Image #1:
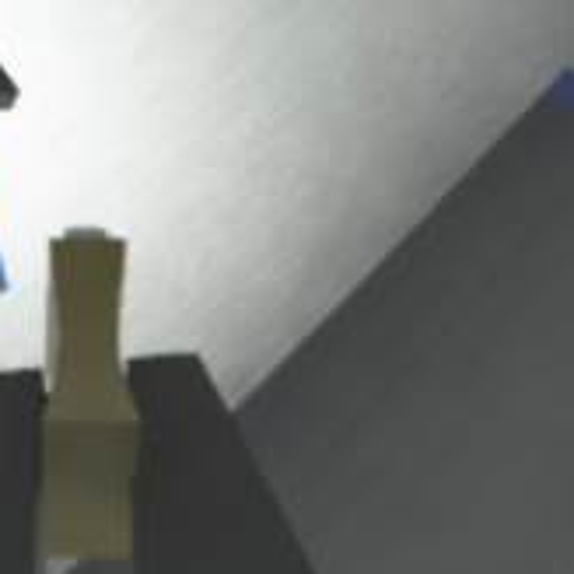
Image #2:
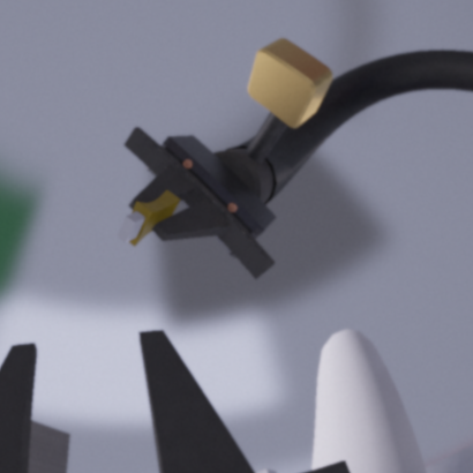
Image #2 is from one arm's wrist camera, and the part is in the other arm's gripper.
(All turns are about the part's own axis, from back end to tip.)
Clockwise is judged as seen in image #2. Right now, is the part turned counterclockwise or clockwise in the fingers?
counterclockwise

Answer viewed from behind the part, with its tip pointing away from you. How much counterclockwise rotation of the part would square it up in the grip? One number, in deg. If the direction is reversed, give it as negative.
10
